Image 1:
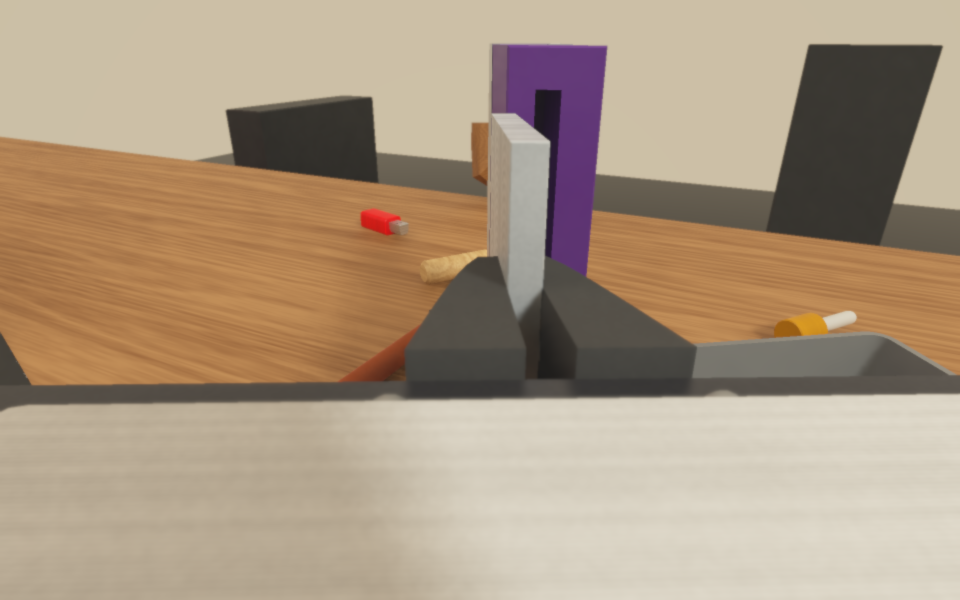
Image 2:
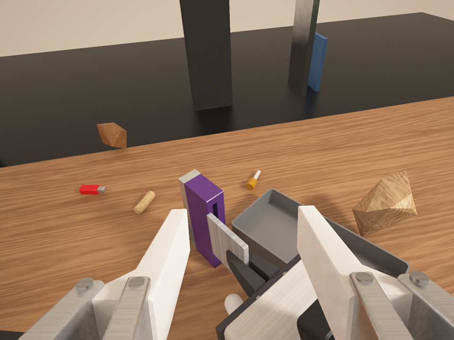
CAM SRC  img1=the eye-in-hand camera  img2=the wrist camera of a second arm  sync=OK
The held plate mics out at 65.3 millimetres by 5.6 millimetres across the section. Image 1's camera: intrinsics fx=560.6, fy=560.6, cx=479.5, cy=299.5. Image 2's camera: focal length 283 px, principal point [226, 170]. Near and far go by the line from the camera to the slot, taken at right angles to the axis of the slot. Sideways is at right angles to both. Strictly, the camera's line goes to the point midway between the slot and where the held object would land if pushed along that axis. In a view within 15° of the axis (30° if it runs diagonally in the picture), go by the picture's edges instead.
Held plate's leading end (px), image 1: [500, 246]
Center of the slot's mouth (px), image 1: [541, 224]
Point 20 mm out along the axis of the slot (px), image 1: [555, 249]
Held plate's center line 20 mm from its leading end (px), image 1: [506, 272]
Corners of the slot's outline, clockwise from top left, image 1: [535, 89], [561, 89], [546, 335], [524, 335]
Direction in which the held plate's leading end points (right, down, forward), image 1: [-0.03, -0.38, 0.93]
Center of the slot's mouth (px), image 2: [216, 223]
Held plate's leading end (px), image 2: [211, 233]
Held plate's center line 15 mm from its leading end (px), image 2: [220, 242]
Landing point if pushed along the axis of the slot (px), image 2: [209, 231]
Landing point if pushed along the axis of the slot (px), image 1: [499, 241]
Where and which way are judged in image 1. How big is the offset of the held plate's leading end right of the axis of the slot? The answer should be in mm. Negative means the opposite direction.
-11.9
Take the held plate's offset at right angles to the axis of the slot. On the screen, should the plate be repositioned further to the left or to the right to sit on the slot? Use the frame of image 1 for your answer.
It should be repositioned further to the right.
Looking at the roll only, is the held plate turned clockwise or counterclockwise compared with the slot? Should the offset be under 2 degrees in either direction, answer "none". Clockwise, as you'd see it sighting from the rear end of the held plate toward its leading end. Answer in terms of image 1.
none
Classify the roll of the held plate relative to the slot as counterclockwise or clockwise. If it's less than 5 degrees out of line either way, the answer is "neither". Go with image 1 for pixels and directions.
neither
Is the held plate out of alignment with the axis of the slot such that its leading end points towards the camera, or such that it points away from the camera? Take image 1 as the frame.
Away
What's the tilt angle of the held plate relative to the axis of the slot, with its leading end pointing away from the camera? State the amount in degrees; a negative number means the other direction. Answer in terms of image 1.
3
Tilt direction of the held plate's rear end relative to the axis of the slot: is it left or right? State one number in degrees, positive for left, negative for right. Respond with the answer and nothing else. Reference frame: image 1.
1
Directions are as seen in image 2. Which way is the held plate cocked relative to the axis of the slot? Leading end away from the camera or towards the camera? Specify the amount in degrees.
3 degrees away
